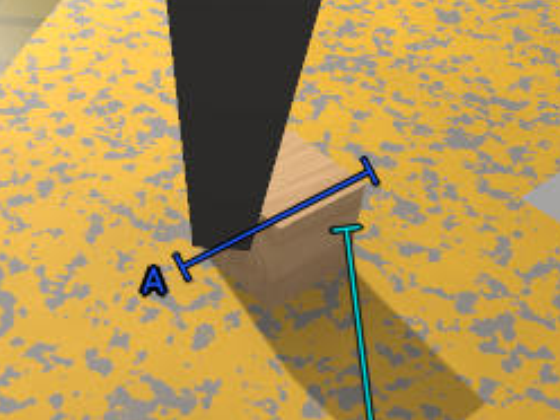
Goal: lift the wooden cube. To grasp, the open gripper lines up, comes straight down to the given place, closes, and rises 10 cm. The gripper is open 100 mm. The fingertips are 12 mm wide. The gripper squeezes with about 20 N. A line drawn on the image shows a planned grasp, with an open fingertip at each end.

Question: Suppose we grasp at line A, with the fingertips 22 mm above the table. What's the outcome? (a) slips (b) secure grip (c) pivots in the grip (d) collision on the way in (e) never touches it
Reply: b
